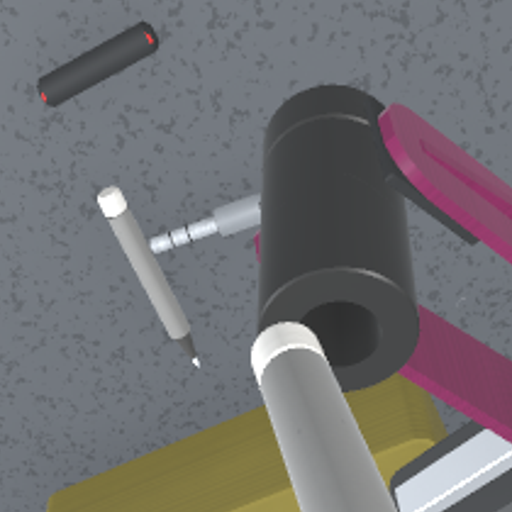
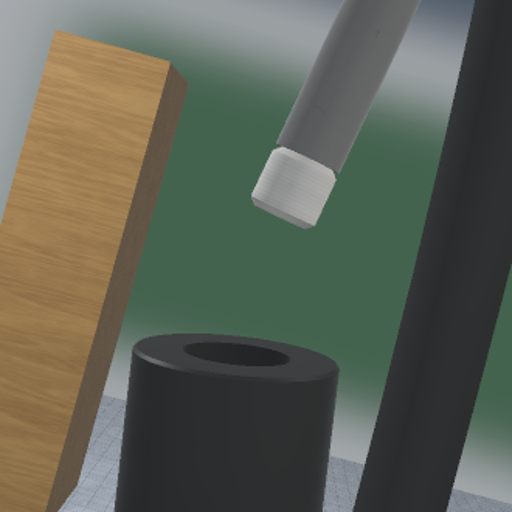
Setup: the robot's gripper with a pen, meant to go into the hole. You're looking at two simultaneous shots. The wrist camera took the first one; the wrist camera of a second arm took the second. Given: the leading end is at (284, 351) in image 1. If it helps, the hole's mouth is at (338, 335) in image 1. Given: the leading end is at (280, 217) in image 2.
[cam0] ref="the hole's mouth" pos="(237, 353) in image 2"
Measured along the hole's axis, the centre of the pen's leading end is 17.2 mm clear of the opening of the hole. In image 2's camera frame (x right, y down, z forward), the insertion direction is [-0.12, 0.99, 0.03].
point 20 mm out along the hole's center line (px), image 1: (341, 423)
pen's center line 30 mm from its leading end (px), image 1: (328, 461)
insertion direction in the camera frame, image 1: [0.01, -0.78, 0.63]
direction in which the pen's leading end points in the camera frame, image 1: [-0.17, -0.57, 0.81]
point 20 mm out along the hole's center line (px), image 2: (255, 198)
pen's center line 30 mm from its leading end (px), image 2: (370, 26)
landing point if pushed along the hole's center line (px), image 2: (265, 337)
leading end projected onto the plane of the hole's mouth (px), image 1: (284, 276)
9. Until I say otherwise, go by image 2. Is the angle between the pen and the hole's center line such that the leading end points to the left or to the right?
left
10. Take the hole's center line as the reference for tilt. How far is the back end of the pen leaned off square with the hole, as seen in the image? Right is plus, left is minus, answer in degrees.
19°
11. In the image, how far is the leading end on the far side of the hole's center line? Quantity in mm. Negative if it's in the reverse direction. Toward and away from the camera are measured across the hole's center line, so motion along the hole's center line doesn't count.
+14.2
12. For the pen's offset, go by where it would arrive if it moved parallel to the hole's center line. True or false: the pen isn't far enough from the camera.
False
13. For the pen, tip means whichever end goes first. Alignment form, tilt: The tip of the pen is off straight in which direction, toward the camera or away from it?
The tip is off straight by 2° toward the camera.
